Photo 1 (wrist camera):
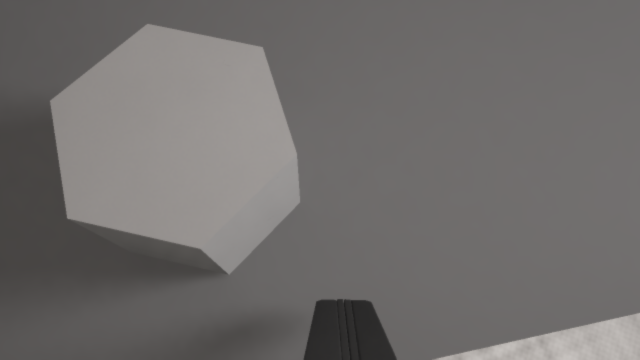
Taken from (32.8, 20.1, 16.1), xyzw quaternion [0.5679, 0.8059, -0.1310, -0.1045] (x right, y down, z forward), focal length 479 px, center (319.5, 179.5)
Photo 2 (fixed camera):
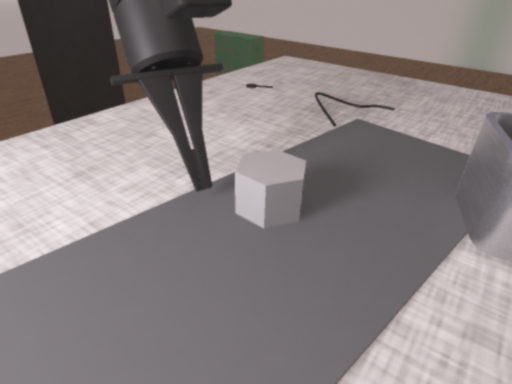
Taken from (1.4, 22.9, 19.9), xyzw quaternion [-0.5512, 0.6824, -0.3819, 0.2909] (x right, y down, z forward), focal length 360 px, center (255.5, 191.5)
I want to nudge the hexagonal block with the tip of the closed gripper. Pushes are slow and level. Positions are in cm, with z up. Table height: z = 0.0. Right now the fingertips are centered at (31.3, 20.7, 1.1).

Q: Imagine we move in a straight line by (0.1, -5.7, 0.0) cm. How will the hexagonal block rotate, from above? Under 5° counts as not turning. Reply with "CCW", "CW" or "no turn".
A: CW

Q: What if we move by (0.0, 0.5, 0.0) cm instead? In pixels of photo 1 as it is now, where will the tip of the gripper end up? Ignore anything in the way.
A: (360, 311)
